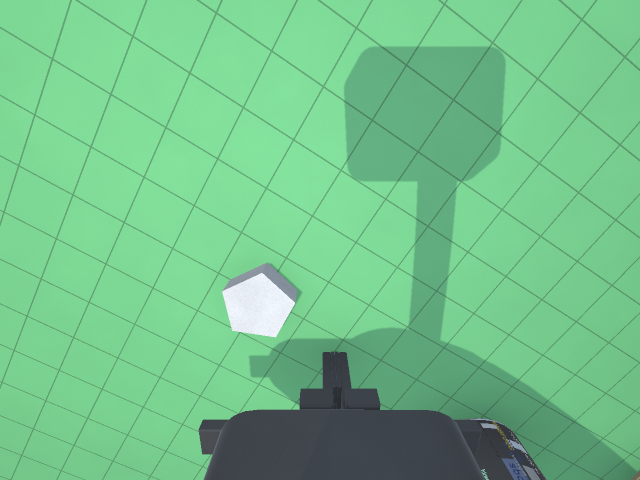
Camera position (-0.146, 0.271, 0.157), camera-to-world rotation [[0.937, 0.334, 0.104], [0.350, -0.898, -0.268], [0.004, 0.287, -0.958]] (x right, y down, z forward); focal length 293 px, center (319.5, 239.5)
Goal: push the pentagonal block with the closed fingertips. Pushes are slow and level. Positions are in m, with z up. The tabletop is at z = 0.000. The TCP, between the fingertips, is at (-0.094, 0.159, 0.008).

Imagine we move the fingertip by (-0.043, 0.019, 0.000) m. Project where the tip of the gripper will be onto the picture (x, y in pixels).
(276, 315)

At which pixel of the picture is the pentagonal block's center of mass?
(260, 300)

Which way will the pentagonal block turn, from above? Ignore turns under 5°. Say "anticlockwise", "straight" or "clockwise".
straight
